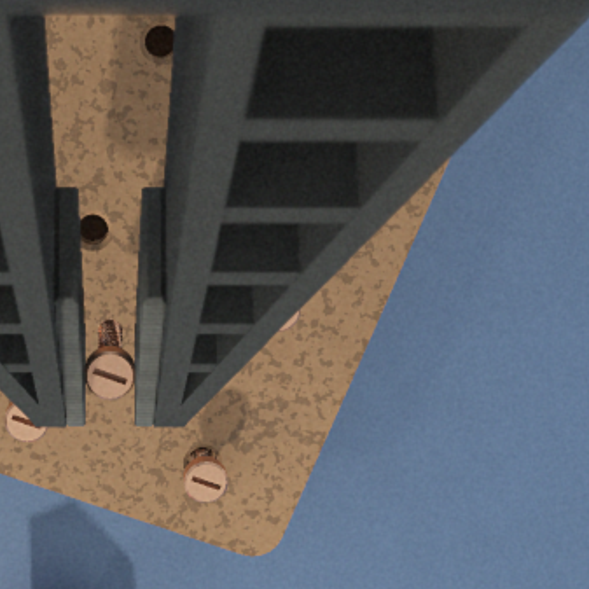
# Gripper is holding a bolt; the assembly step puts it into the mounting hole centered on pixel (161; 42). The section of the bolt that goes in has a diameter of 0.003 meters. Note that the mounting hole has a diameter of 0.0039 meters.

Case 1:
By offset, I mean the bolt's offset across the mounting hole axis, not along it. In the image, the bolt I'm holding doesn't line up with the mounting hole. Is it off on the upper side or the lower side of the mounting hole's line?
lower

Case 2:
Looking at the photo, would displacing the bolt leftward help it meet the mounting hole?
No

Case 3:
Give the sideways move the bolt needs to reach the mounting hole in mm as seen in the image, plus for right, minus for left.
+6 mm
